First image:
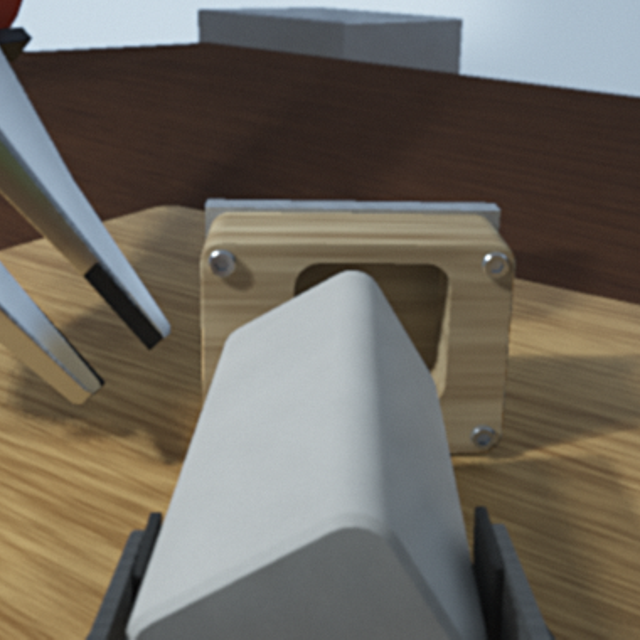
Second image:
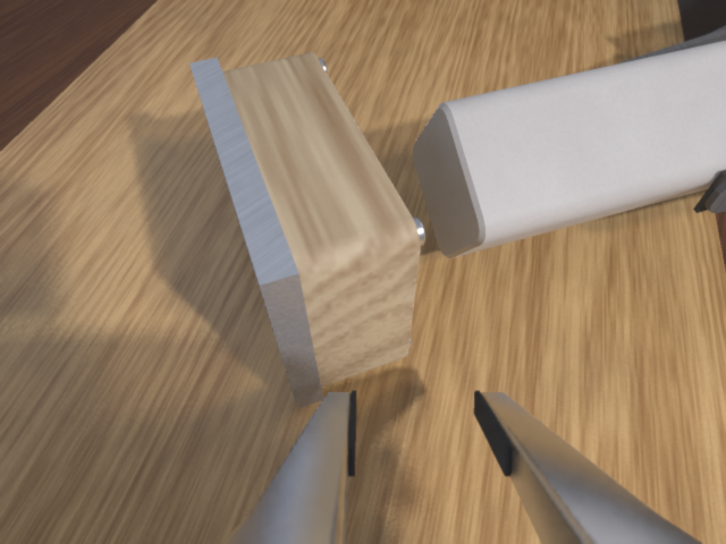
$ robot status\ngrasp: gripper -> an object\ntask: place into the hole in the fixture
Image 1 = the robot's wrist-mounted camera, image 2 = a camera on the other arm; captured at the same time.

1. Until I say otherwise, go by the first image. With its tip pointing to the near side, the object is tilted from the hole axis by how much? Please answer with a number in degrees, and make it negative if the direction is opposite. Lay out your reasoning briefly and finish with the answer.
Tip at [331, 369]
50 mm back along its center line: [325, 483]
If it were straight, that would be at [341, 486]
The difference has a component of 5.1 px to the near side
At about 4.85 px/mm, that's 5.1 / 4.85 = 1.1 mm
Its tail end leans asin(1.1 / 50) = 1° that way, so its tip points to the far side
So: -1
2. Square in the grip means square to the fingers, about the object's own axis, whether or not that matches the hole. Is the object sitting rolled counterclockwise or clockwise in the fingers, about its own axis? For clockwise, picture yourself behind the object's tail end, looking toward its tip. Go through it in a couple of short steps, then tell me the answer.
Across its tip, its midline runs from [263, 405] to [400, 332]
Square in the fingers, that would run from [251, 369] to [410, 369]
So it's rolled about 30° counterclockwise
So: Counterclockwise
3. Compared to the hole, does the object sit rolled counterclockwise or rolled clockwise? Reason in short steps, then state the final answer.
Across its tip, its midline runs from [263, 405] to [400, 332]
Matched to the hole, that would run from [251, 367] to [410, 371]
So it's rolled about 31° counterclockwise
So: Counterclockwise
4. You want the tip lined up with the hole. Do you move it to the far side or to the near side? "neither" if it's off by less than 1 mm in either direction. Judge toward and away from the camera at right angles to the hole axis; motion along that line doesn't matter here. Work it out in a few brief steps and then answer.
The first image: tip at [331, 369], hole at [371, 336]
The second image: tip at [441, 188], hole at [355, 187]
Let g be the gap along the axis, d the offset away from the first image's camera, and s the offset to the right in the first image
s ≈ -10.9 mm
In the first image it looks 5.6 mm out along the axis: 0.4 g + 0.92 d + 0.05 s = 5.6
In the second image it looks 24.4 mm out along the axis: 0.97 g - 0.19 d - 0.13 s = 24.4
Solving: g = 23.0 mm, d = -3.3 mm
So: Far side
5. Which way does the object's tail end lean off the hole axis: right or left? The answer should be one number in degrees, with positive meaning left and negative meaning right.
3
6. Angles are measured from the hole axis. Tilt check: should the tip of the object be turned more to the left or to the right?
left
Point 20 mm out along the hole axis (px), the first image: [377, 369]
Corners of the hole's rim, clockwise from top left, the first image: [294, 262], [452, 263], [444, 407], [292, 407]
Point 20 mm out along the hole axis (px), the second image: [416, 170]
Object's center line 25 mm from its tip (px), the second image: [519, 169]
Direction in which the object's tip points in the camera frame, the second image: [-0.95, 0.26, -0.16]
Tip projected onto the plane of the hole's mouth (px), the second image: [368, 209]
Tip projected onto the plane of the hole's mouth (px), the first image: [328, 331]
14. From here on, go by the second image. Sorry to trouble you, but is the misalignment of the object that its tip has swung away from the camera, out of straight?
Yes
